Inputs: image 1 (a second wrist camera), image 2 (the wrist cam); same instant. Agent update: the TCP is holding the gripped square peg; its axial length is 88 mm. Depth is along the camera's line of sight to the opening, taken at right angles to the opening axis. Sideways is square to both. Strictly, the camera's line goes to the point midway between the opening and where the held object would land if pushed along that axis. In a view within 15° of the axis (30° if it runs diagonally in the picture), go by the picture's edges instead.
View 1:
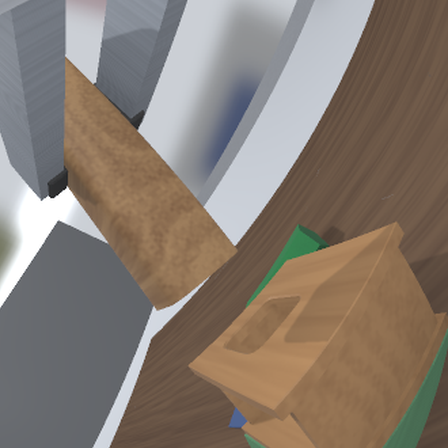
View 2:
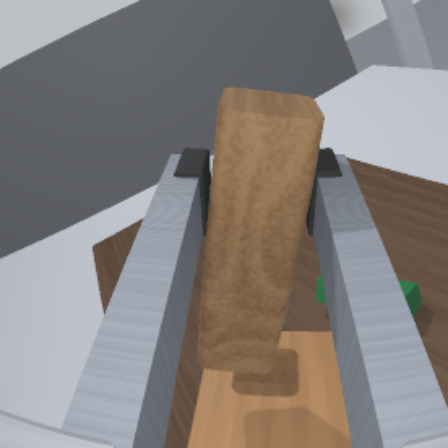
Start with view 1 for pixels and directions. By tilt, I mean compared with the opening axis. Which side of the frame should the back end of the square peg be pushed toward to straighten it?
Left
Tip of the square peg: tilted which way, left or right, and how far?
3° to the left
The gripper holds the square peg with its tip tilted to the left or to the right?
The tip is tilted to the left.
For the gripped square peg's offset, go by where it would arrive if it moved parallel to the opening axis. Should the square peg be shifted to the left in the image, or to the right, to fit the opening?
It should be shifted to the right.
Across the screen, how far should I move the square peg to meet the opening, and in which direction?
7.9 mm to the right
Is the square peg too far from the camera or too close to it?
Too close to the camera, by 12.5 mm.
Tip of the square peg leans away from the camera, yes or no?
No
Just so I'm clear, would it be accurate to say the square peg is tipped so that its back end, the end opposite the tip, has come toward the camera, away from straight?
No
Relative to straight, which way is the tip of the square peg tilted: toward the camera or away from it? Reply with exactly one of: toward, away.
toward
